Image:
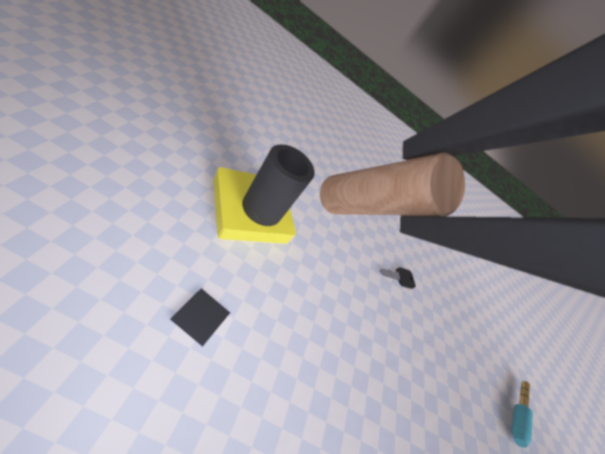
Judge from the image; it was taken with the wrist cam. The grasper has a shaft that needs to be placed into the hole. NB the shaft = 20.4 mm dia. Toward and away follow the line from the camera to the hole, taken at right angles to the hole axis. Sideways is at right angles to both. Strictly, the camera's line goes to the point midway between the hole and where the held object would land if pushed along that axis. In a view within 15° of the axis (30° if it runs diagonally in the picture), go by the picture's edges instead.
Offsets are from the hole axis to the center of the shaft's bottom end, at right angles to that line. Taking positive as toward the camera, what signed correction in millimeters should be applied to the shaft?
-16.2 mm

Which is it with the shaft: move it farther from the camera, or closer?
Move it farther from the camera, 16.2 mm.

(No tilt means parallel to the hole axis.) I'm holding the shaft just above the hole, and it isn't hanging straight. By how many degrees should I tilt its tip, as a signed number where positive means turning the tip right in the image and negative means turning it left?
20°

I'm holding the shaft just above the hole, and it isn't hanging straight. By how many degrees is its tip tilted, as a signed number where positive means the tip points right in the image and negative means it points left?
-20°

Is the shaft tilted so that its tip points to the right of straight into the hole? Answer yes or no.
no

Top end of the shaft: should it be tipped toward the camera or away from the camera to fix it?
away

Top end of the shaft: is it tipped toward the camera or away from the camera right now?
toward

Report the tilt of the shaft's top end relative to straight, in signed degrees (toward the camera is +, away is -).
+30°

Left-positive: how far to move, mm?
28.9 mm

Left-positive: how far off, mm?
-28.9 mm

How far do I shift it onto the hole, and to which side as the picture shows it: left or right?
28.9 mm to the left
